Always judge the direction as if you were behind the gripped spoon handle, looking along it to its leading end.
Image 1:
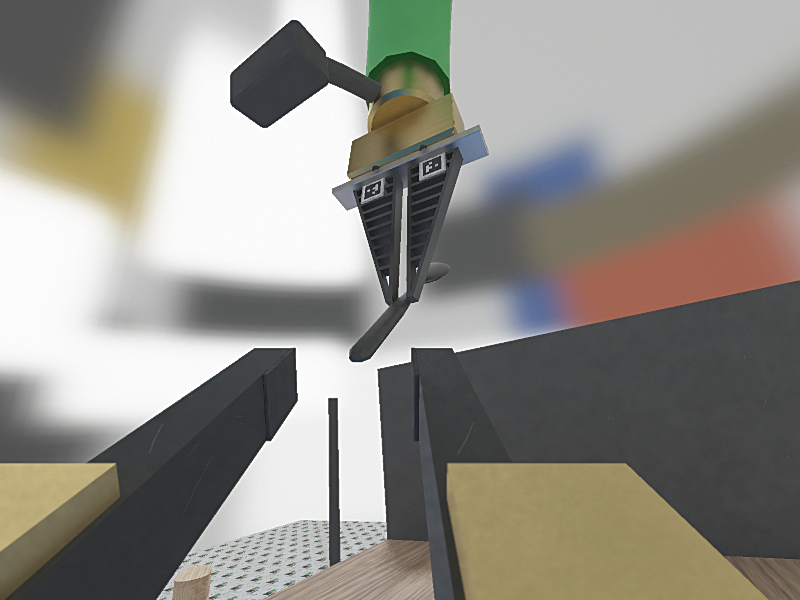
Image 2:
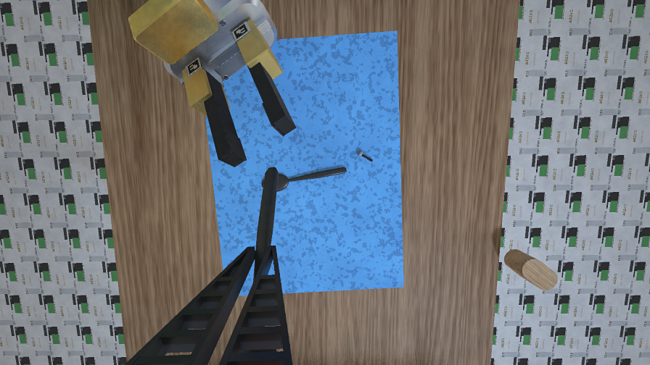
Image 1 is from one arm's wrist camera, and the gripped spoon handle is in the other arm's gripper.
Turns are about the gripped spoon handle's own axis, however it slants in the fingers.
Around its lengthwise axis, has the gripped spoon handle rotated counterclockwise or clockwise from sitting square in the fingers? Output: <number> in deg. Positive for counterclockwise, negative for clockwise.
10
